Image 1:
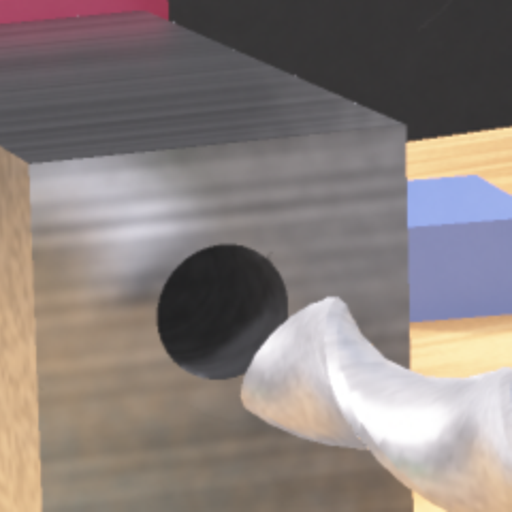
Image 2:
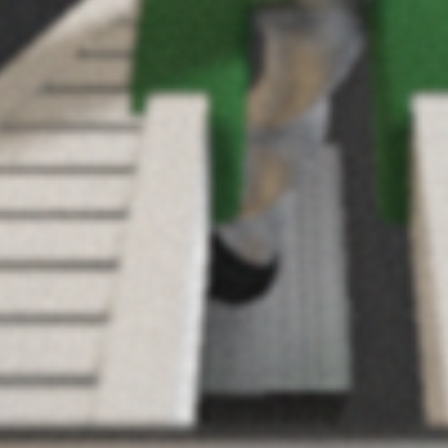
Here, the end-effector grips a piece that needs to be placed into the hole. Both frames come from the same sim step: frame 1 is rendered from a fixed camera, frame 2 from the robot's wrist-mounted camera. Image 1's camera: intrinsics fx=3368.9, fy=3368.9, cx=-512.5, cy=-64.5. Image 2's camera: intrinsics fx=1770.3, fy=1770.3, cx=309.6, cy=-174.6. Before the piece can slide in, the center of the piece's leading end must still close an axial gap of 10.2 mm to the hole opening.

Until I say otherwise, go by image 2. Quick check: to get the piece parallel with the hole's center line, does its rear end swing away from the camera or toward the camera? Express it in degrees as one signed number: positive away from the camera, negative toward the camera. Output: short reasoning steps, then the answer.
If it were straight, the piece would be seen about 20° from end-on
It's seen about 19° from end-on
Its rear end leans 20 - 19 = 1° toward the camera, so its leading end points away from the camera
Answer: 1

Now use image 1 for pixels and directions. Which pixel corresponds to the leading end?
(292, 355)

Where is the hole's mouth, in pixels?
(222, 312)

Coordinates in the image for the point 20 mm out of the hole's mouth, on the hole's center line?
(366, 403)

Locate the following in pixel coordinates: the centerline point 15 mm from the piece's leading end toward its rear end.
(413, 409)

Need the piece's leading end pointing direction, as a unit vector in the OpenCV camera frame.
[-0.19, -0.07, 0.98]

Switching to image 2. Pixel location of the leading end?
(239, 227)

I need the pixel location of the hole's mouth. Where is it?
(236, 263)

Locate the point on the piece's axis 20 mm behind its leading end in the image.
(265, 147)

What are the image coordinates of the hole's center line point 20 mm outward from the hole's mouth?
(243, 187)

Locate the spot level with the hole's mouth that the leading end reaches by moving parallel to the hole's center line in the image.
(236, 263)

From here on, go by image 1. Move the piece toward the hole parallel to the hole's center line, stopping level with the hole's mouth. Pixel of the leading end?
(223, 311)

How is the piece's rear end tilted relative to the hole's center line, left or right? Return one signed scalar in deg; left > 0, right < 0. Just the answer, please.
-1
